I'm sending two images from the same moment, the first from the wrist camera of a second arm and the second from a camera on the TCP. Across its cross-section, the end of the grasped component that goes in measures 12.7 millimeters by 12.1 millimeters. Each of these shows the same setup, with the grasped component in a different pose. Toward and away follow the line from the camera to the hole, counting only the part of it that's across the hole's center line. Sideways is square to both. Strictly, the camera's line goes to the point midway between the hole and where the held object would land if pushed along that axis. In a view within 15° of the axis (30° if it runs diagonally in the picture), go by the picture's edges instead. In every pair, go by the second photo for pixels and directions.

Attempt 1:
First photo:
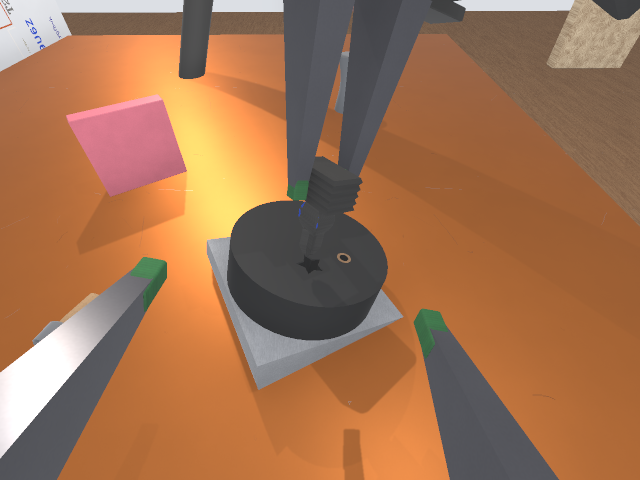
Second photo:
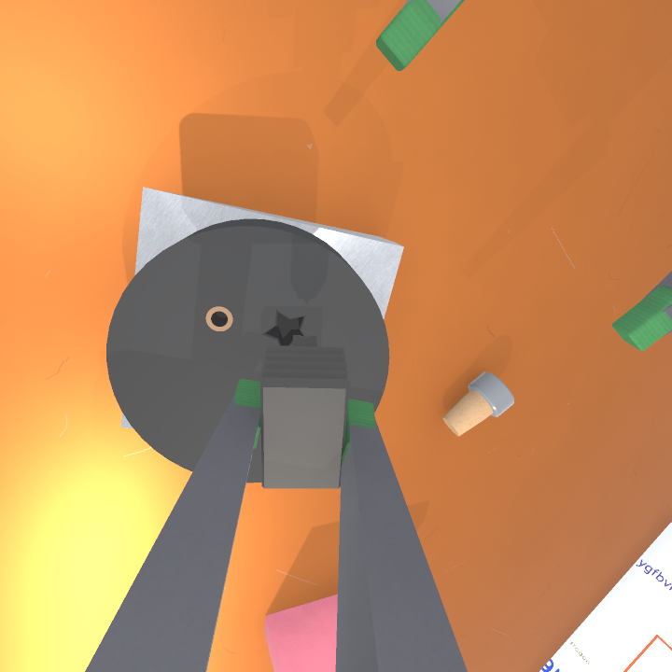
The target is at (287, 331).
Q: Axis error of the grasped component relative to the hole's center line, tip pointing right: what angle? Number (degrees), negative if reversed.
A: 4
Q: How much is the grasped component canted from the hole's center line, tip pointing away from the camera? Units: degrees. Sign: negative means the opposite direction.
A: -6
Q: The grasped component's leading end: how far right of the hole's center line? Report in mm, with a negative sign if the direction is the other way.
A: 6
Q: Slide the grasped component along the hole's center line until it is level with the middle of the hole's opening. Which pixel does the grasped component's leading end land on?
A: (303, 331)

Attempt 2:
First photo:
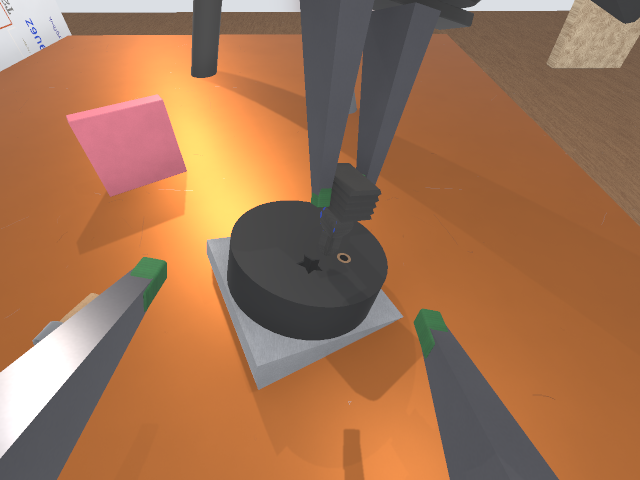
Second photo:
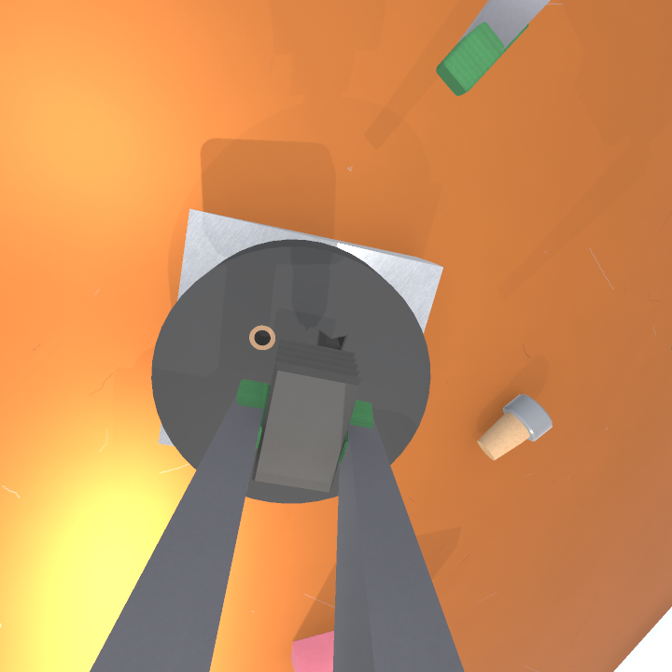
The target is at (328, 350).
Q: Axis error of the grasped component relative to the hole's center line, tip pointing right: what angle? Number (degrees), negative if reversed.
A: 1
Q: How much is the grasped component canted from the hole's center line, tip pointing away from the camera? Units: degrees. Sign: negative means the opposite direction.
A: -2
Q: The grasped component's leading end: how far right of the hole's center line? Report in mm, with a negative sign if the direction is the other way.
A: -8
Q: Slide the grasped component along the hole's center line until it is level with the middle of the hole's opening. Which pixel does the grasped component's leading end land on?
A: (305, 346)

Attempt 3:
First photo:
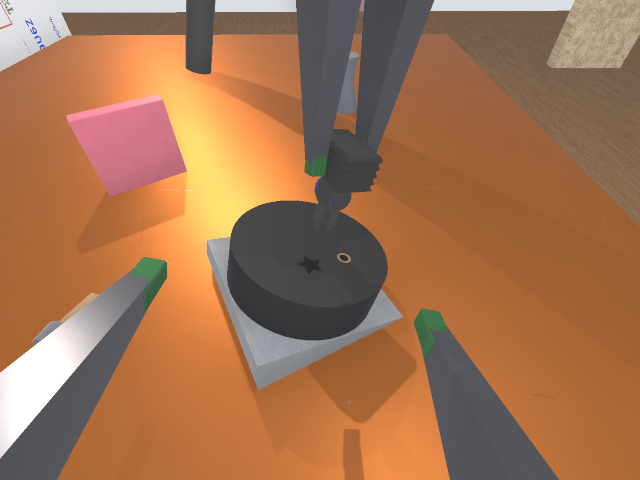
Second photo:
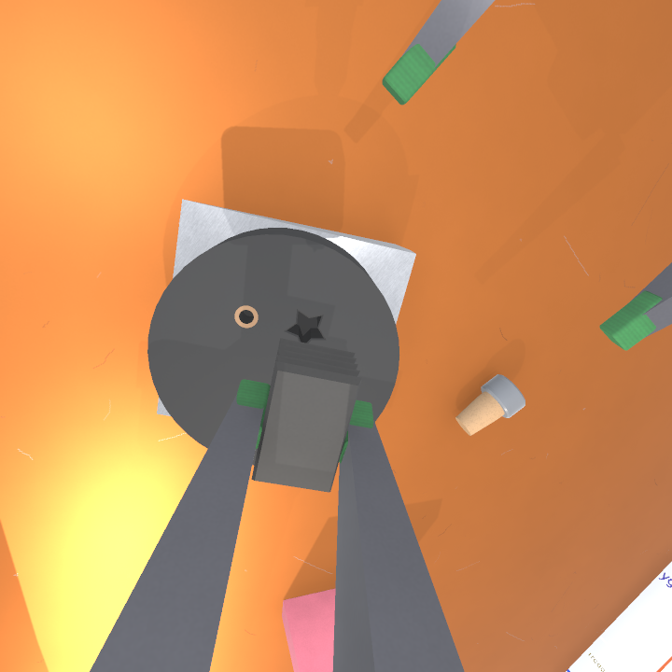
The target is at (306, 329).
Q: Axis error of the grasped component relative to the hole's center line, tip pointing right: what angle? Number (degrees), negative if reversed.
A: 0
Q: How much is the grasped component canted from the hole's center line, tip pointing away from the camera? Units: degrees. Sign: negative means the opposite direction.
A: 0
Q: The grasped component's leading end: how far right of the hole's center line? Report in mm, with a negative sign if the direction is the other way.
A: 0
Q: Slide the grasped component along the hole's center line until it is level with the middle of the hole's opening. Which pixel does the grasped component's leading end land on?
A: (306, 329)

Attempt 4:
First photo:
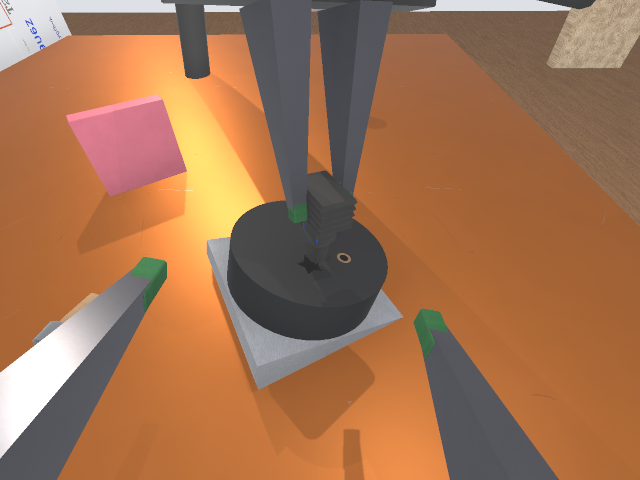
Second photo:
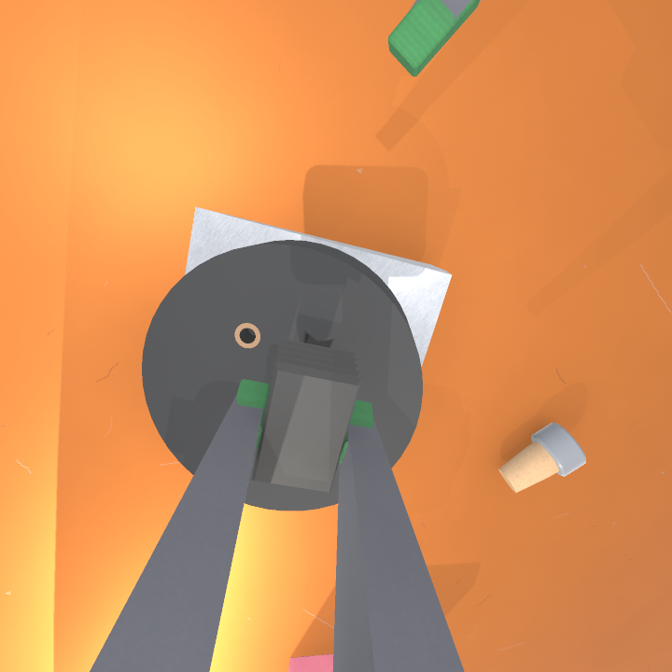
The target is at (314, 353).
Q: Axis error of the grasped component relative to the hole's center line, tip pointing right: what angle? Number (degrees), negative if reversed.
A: -9
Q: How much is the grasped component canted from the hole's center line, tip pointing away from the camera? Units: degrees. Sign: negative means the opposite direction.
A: 0
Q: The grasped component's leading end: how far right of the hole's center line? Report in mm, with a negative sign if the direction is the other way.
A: -3
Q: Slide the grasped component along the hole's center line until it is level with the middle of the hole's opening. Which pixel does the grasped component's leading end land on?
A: (307, 350)

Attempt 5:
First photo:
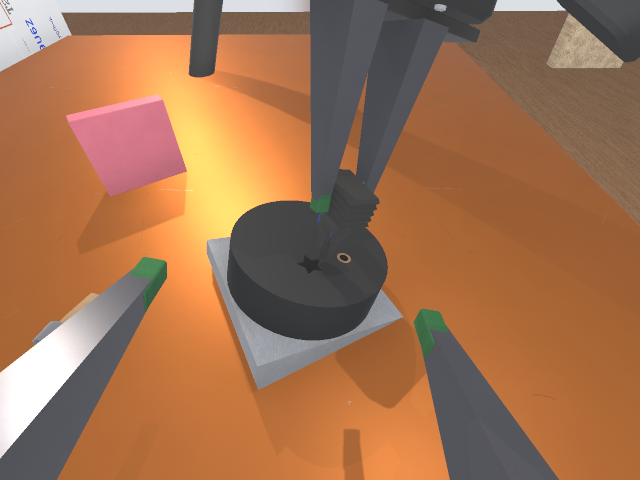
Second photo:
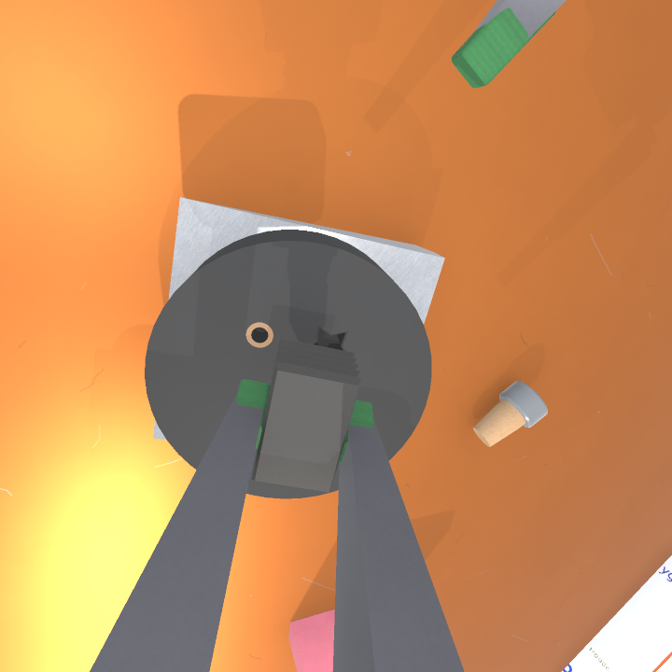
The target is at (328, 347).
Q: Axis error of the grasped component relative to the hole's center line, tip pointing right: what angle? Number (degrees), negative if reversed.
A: 2
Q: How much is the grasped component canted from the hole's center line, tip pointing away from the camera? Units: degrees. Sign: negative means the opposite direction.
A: 2
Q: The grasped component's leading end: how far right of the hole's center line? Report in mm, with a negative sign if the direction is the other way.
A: -8
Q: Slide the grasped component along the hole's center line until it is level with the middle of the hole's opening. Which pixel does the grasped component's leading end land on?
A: (305, 349)
